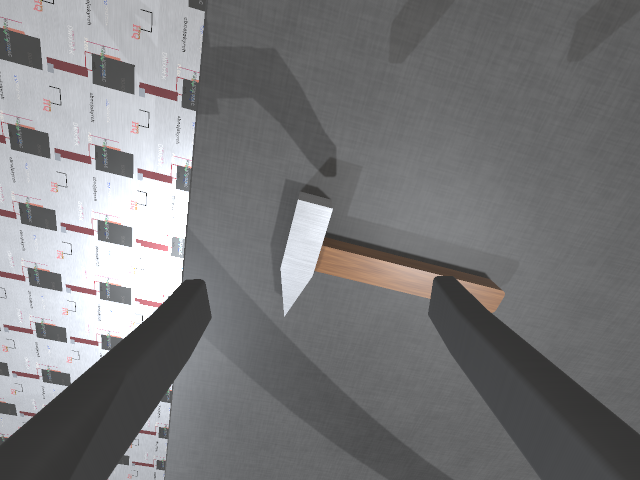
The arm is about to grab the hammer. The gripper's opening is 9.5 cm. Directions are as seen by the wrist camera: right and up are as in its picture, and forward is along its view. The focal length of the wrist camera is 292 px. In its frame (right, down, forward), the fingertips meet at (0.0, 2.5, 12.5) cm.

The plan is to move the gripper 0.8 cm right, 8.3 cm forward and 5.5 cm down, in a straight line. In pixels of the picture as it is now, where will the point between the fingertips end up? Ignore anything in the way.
(331, 352)

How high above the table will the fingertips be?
5.3 cm

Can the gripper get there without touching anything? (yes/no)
yes
